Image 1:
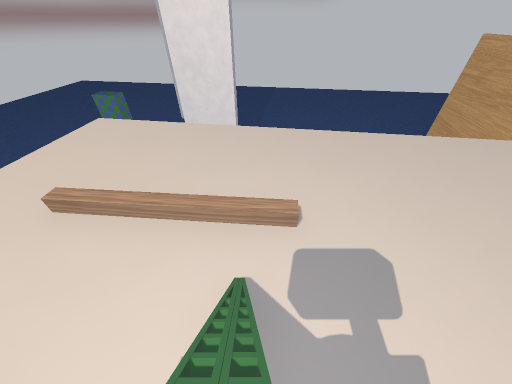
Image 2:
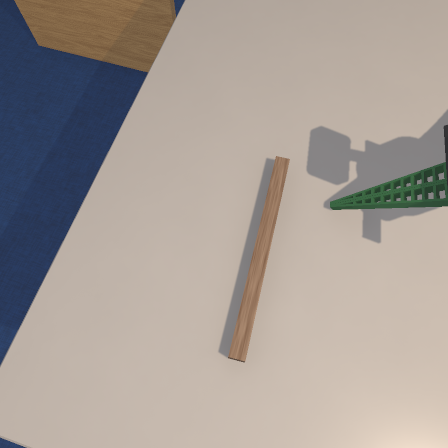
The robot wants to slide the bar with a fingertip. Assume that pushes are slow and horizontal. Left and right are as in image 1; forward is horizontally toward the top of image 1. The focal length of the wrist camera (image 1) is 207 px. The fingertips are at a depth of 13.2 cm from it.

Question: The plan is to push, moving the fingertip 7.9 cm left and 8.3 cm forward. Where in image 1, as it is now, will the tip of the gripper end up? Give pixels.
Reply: (160, 197)

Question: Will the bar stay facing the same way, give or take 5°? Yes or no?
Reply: Yes
